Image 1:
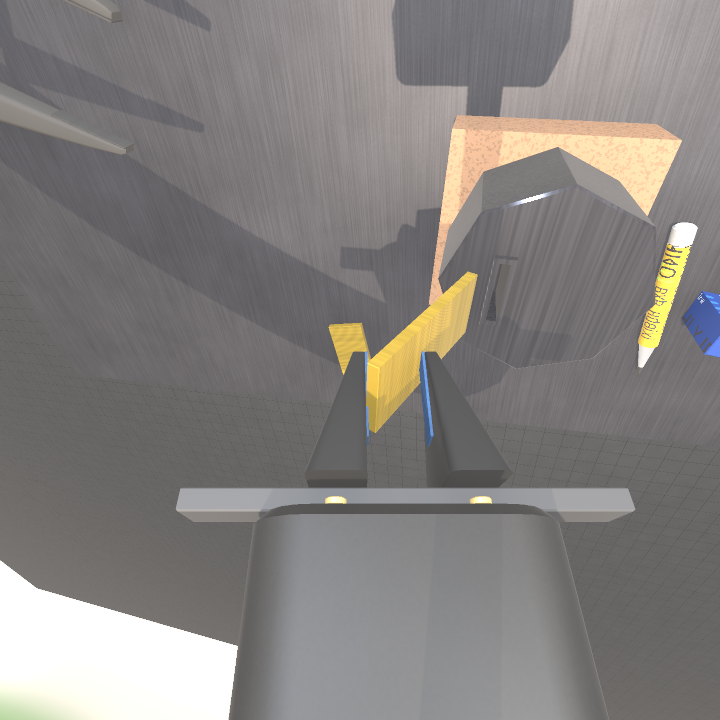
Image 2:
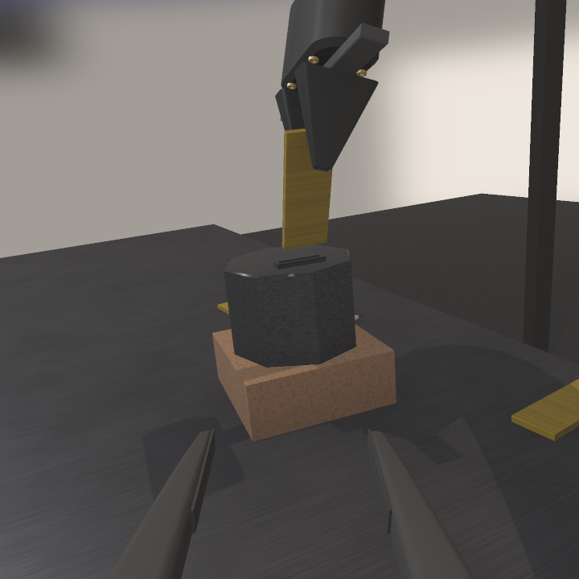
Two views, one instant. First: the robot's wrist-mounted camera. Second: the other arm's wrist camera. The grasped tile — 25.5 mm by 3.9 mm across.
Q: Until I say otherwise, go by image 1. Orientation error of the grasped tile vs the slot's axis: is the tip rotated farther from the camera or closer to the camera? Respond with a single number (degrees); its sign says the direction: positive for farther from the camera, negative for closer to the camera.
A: 4
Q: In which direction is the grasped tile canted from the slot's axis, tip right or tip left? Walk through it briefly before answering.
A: Tip at (466, 303)
50 mm back along its center line: (400, 370)
If it were straight, that would be at (459, 390)
The difference has a component of 59.5 px left
At about 3.34 px/mm, that's 59.5 / 3.34 = 17.8 mm
Its rear end leans asin(17.8 / 50) = 21° that way, so its tip points right
So: Right
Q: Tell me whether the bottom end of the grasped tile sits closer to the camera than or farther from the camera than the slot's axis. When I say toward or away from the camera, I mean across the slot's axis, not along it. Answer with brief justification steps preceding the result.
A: Image 1: tip at (466, 303), slot at (497, 294)
Image 2: tip at (304, 244), slot at (299, 258)
Let g be the gap along the axis, d the offset away from image 1's camera, and s the offset to the right in image 1
s ≈ -11.5 mm
In image 1 it looks 2.6 mm out along the axis: 0.49 g + 0.87 d + 0.06 s = 2.6
In image 2 it looks 7.9 mm out along the axis: 0.97 g + 0.11 d + 0.2 s = 7.9
Solving: g = 10.8 mm, d = -2.3 mm
So: Closer
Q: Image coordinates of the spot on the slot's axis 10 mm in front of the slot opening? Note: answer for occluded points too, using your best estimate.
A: (497, 307)
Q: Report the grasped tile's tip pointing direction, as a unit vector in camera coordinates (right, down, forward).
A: [0.58, -0.51, 0.63]
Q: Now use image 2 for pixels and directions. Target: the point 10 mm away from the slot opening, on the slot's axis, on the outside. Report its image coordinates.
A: (298, 242)
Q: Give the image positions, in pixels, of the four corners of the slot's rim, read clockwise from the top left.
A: (277, 261), (318, 254), (321, 256), (280, 263)
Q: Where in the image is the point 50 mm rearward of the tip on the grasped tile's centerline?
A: (308, 160)
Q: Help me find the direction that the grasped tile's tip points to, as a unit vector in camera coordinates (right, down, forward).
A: [-0.03, 0.80, 0.60]
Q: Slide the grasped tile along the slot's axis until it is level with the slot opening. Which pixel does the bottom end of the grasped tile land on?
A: (306, 262)
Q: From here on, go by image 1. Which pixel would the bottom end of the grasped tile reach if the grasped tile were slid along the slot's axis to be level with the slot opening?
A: (467, 289)
